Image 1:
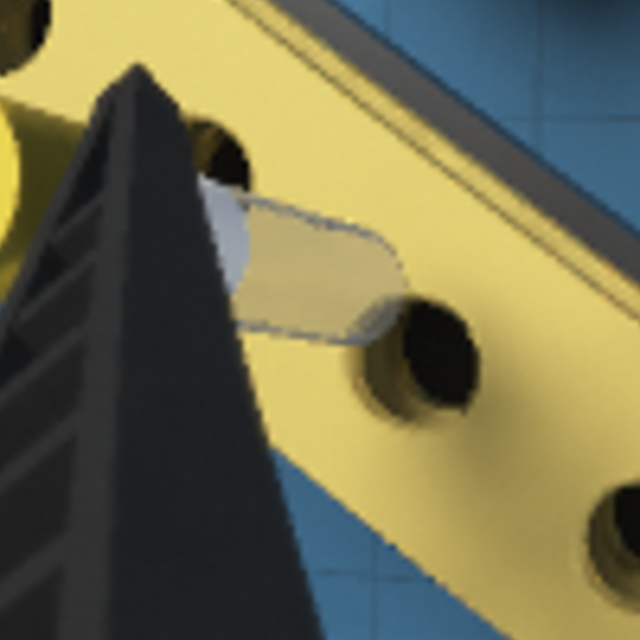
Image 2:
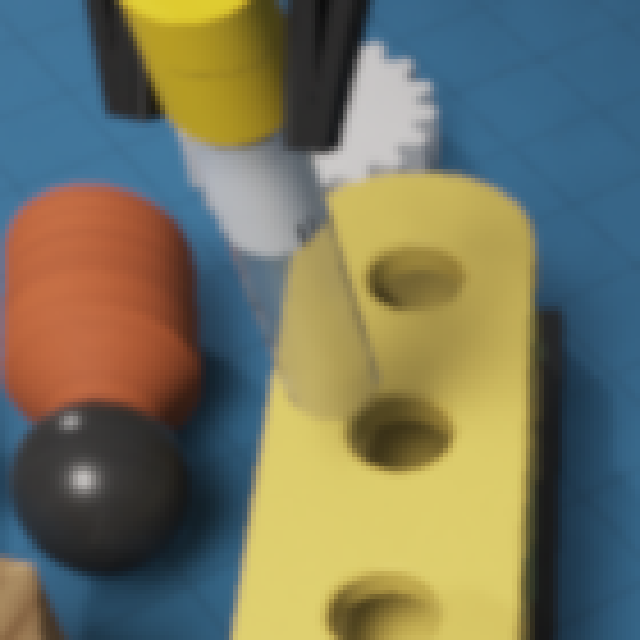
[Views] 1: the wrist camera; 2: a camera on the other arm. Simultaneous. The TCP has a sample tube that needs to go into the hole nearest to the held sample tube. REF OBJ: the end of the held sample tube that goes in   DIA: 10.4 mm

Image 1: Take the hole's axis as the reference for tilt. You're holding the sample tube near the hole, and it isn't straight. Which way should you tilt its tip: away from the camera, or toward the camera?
away
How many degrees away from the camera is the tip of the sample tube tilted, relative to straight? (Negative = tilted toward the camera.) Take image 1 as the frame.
-4°
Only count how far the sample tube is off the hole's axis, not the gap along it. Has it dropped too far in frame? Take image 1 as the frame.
No
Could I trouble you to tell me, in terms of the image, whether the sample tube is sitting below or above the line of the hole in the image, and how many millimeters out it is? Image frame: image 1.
Above, 8 mm
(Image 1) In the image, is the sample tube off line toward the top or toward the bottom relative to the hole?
Toward the top
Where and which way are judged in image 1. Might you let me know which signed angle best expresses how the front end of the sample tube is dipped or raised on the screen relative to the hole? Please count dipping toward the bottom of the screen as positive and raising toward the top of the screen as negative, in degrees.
+11°
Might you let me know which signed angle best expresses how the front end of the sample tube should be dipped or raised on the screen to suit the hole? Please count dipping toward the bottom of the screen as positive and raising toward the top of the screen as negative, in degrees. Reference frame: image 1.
-11°
